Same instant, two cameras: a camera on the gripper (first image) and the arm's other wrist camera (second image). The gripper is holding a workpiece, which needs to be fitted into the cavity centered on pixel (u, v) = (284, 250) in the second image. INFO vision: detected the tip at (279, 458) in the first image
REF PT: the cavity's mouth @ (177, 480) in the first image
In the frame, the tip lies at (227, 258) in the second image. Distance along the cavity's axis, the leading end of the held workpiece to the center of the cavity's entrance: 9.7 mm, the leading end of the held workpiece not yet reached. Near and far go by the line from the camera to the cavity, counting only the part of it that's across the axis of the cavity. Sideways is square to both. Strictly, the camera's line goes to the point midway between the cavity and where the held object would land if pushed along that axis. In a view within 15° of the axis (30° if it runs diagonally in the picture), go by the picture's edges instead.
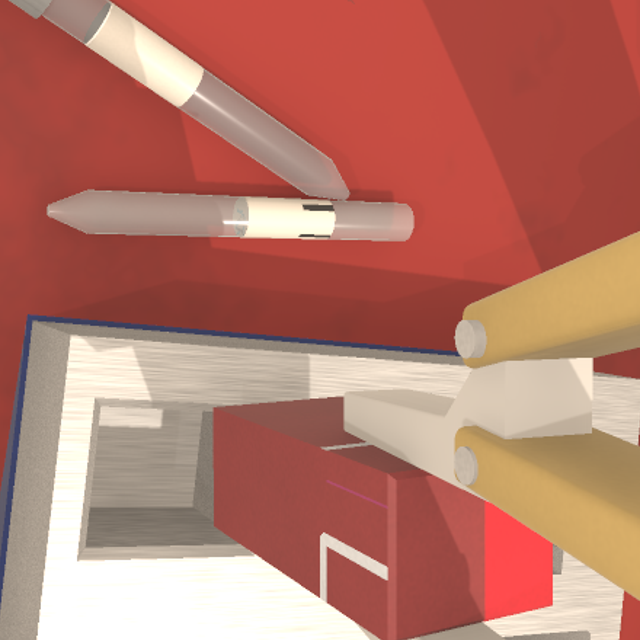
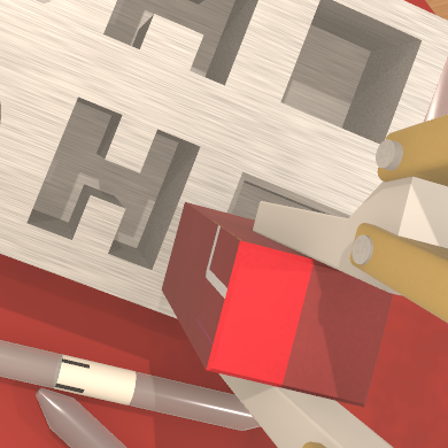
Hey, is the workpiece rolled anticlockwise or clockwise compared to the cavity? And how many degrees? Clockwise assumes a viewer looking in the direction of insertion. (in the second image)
Anticlockwise, 7°

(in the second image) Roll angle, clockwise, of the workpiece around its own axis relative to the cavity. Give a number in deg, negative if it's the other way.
-7

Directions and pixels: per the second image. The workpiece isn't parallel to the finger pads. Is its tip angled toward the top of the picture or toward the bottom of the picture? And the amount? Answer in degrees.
0°

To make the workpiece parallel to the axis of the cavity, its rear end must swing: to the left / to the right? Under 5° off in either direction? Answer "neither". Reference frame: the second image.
neither

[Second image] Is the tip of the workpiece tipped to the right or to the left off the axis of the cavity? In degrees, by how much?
Right, 2°

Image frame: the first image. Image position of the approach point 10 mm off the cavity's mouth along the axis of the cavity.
(195, 492)

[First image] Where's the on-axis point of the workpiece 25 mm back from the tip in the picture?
(345, 486)

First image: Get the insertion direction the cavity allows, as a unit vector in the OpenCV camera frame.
[-0.41, -0.02, 0.91]

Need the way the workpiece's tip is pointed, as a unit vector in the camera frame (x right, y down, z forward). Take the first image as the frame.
[-0.43, -0.02, 0.90]

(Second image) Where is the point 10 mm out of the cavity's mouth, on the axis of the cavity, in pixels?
(296, 257)

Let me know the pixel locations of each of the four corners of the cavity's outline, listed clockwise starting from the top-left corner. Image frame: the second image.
(246, 180), (356, 225), (321, 318), (209, 276)

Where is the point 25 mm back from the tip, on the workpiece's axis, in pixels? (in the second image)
(252, 280)

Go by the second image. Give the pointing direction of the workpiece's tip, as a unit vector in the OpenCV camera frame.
[-0.12, 0.01, 0.99]

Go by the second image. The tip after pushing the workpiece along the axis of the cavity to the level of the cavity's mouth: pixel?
(218, 251)

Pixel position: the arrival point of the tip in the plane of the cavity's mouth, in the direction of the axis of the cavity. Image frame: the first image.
(258, 448)
